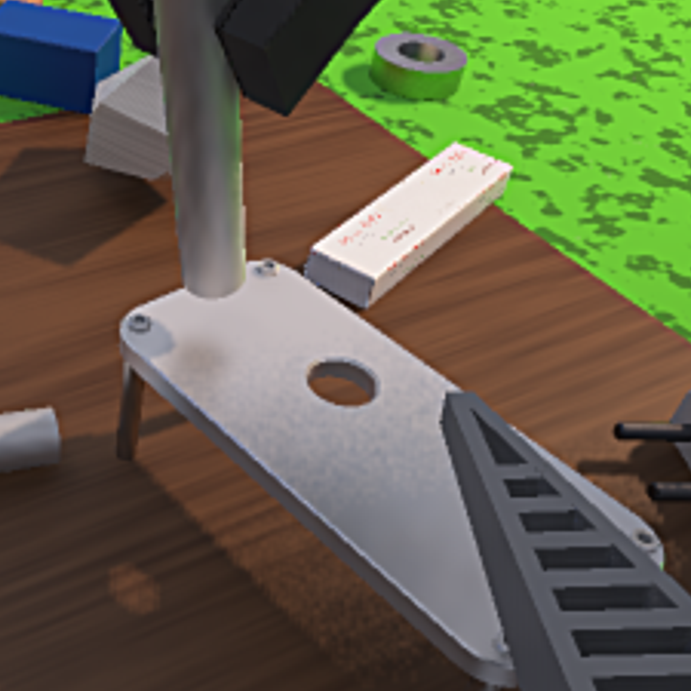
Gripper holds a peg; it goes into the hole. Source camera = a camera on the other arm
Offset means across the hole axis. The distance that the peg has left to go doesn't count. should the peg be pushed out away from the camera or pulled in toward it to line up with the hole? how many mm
pulled in toward the camera, 11.3 mm
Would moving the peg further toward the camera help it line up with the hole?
Yes
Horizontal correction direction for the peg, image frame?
right
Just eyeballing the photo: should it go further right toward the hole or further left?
It should go further right.
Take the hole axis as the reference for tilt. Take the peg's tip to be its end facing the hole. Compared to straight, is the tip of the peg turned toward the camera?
No
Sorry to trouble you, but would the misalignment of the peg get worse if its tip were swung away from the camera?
Yes
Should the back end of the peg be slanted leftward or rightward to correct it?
It should be slanted rightward.
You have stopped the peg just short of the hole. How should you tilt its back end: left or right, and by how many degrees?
Right, 9°
